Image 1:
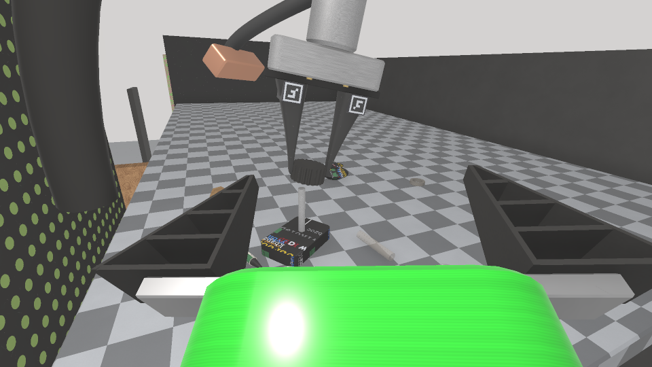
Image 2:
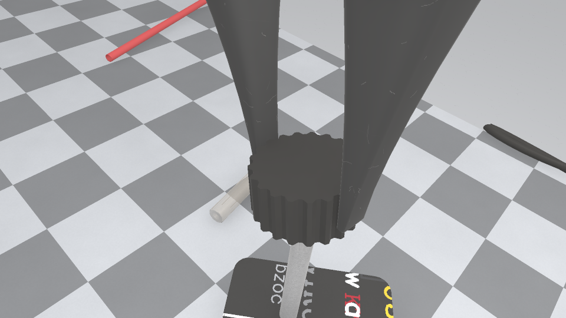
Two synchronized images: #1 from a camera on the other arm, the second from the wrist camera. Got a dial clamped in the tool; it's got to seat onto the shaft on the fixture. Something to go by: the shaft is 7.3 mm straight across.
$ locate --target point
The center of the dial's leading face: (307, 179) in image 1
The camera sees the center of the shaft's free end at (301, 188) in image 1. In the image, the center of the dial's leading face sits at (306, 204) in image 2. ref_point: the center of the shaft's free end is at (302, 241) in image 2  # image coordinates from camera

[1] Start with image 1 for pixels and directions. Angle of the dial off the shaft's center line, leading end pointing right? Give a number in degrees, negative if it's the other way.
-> -9.4
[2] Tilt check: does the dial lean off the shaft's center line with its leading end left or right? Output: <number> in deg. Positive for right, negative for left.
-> -9.4
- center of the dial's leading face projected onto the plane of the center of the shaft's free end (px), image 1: (307, 189)
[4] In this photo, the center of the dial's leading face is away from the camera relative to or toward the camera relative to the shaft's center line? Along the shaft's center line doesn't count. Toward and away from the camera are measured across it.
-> toward
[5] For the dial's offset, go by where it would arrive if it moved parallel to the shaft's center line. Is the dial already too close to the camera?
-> Yes
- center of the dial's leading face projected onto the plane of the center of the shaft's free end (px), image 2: (302, 226)
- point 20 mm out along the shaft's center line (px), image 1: (301, 170)
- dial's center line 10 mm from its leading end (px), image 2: (306, 180)
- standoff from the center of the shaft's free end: 11.0 mm
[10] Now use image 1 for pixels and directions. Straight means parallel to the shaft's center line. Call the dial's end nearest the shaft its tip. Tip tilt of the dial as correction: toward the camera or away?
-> As correction, the tip should be tilted 1.8° away from the camera.
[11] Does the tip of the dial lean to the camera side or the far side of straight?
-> It leans to the camera side, by 1.8°.
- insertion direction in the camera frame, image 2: [-0.08, 0.72, 0.68]
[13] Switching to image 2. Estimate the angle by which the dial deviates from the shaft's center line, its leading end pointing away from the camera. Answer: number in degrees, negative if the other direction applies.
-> -6.3
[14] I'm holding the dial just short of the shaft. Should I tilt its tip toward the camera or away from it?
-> Away from the camera.
